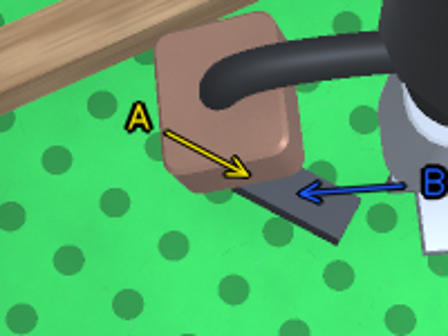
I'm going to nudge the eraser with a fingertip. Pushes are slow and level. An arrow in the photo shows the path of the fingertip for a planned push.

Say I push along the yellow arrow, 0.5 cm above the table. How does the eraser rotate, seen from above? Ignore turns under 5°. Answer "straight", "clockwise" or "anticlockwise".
straight
